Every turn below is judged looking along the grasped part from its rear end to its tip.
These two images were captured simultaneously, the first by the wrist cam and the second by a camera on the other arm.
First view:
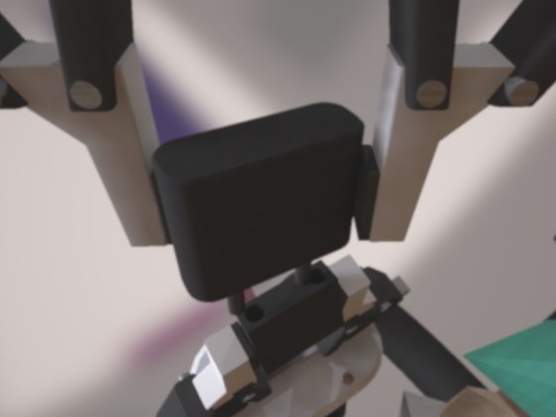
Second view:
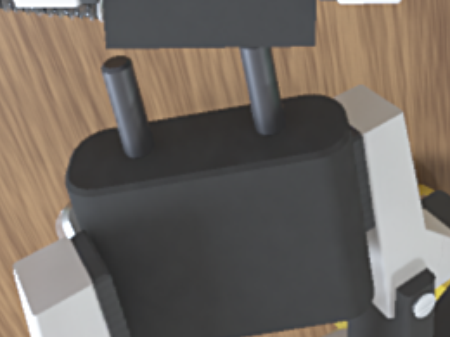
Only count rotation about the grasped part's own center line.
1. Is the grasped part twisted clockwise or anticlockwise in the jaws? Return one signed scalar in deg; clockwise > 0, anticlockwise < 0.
-28
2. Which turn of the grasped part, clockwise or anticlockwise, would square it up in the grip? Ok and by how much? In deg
28° clockwise
